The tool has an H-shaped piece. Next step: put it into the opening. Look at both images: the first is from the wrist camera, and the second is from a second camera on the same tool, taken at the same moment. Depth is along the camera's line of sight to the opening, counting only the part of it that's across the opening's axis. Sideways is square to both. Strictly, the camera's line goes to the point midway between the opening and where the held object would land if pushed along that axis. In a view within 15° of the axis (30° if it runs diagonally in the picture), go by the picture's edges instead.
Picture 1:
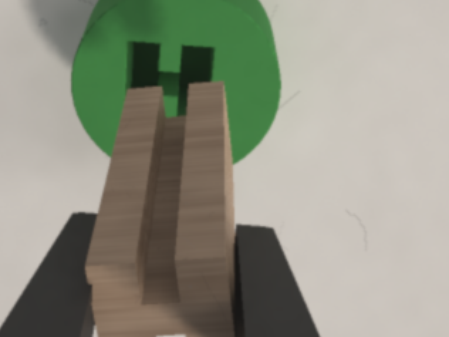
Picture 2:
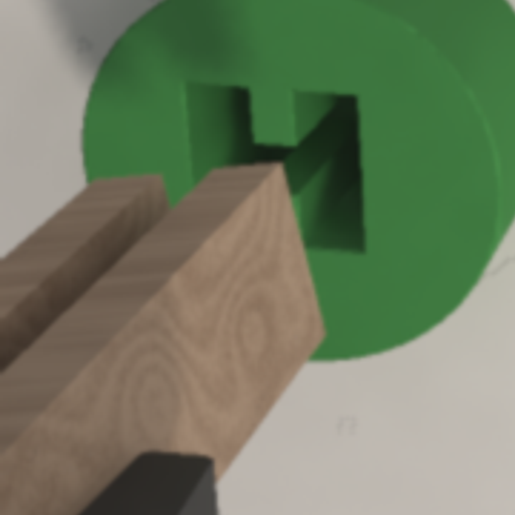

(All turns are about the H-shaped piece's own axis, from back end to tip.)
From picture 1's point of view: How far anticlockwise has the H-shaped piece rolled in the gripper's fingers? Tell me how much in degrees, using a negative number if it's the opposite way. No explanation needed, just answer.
10
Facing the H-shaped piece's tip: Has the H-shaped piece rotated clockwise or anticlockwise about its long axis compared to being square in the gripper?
clockwise
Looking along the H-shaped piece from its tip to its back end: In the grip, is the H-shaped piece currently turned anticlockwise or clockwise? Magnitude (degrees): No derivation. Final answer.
clockwise, 10 deg
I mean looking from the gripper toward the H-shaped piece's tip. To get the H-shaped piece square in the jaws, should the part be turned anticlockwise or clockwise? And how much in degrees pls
clockwise, 10 deg
